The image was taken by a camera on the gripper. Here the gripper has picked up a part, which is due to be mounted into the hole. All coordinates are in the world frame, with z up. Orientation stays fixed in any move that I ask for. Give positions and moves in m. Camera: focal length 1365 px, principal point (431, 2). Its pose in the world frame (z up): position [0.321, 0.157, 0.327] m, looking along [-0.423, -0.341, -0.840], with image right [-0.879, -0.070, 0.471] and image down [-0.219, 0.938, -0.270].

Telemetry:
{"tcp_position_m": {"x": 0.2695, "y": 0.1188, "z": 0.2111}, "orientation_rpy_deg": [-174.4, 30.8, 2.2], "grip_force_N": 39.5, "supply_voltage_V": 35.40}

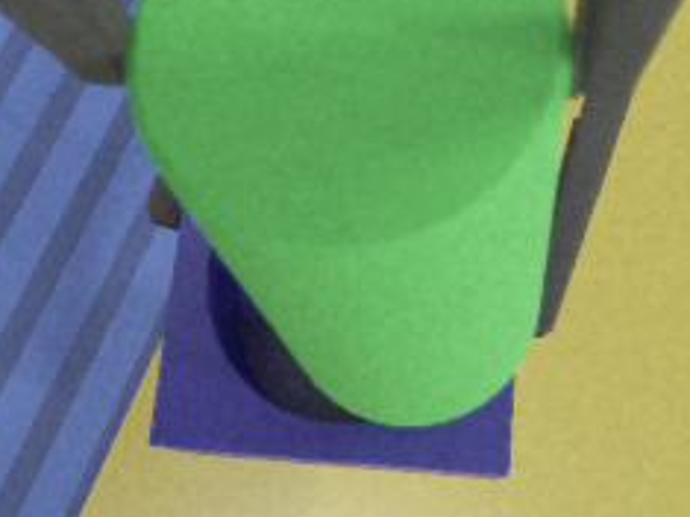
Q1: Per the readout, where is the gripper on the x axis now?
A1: 0.2695 m
